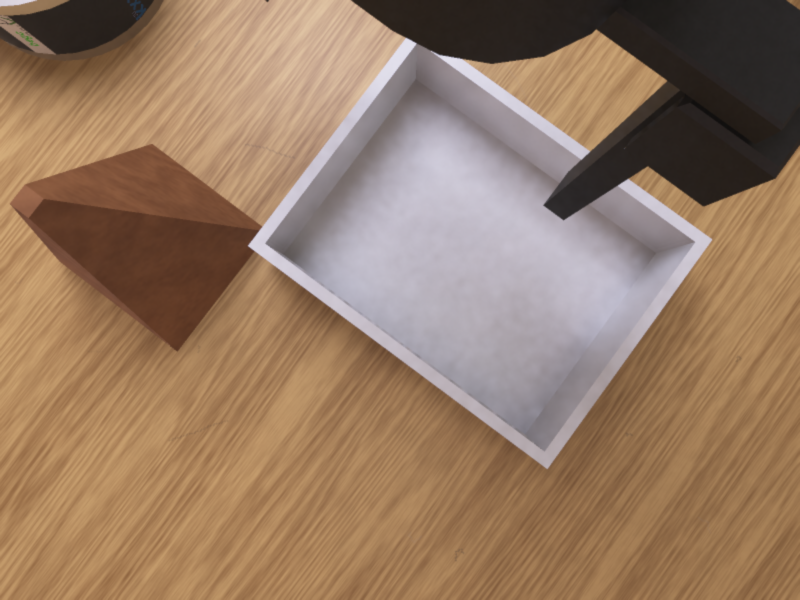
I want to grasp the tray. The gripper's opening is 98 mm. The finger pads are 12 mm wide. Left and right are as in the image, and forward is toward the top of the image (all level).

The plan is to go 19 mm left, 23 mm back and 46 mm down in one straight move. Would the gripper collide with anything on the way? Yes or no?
No
